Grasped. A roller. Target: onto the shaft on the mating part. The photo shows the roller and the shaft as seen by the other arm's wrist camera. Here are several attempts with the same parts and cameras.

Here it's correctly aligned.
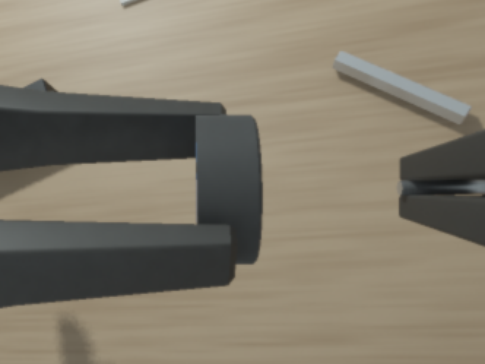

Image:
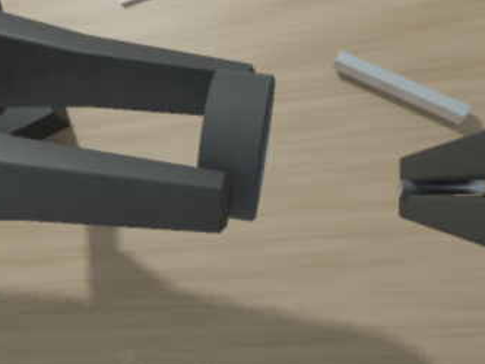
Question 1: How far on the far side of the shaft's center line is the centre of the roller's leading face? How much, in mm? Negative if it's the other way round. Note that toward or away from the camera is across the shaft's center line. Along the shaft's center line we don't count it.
2.3
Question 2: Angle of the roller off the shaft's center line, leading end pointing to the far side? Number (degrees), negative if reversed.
-9
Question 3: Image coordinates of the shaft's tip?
[399, 188]

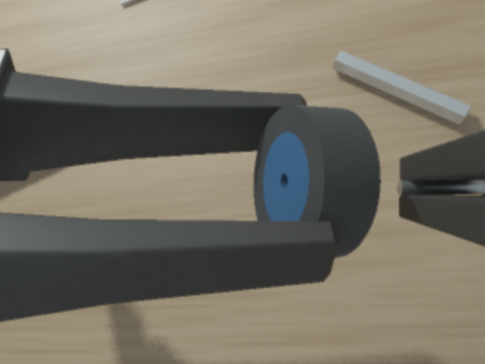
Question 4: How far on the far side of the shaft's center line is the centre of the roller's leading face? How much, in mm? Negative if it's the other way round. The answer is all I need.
2.4
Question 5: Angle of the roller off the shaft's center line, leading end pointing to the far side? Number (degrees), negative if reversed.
17
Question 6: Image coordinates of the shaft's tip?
[399, 188]
